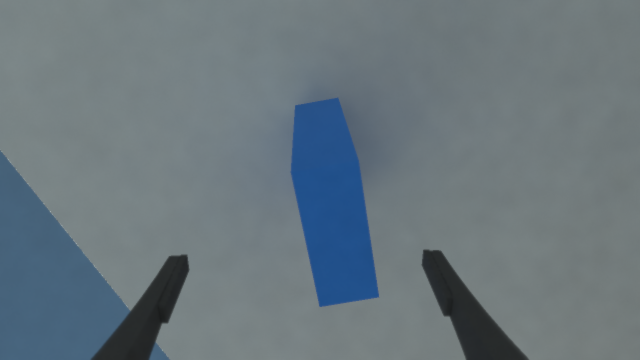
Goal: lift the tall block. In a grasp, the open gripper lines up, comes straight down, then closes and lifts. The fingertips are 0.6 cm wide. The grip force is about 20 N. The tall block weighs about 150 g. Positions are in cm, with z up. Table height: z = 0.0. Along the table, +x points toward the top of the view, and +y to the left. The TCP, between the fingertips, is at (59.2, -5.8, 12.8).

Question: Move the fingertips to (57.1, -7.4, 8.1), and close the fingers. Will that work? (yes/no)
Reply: yes

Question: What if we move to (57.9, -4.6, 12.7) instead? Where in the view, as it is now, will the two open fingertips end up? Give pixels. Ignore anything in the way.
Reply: (156, 293) and (383, 287)
